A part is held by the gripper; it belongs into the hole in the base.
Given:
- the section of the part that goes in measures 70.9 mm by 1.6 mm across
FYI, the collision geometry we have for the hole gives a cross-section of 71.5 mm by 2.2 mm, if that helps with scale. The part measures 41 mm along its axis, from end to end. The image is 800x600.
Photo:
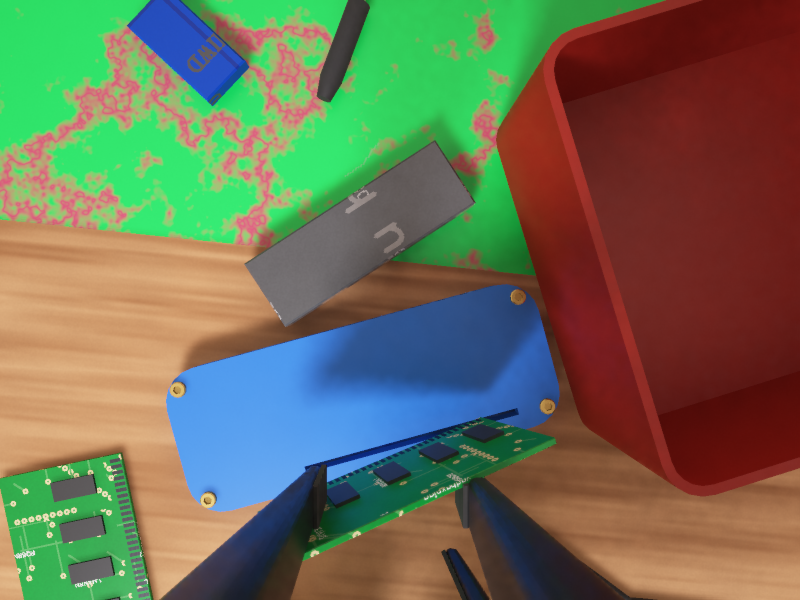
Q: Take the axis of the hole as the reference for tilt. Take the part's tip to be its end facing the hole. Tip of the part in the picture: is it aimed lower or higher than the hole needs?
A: lower
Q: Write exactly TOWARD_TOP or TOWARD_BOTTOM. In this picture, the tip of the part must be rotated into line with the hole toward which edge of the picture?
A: TOWARD_TOP
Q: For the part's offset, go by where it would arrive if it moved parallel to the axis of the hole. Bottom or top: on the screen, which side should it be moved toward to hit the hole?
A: top
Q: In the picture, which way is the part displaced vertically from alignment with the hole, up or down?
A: Down
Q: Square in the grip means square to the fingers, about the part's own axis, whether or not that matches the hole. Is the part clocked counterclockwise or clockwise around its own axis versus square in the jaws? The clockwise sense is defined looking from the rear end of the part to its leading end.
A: counterclockwise
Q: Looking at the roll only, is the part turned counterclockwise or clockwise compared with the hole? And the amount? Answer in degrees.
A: counterclockwise, 3 degrees
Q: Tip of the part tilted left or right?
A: Left
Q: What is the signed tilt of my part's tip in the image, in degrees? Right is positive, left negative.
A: -17°
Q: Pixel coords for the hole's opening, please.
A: (412, 440)
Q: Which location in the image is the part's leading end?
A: (376, 463)
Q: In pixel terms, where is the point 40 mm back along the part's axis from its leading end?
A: (425, 498)
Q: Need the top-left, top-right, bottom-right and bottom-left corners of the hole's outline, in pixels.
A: (306, 465), (514, 408), (516, 415), (308, 472)
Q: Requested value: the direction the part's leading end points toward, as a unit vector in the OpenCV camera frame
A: [-0.31, 0.07, 0.95]
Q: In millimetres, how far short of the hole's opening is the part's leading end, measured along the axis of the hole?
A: Unclear when looking along the axis: about 8 to 28 mm. A look from the side would settle it.
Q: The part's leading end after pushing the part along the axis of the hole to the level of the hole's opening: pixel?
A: (378, 446)
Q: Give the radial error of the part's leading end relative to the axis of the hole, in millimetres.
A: 11.1 mm
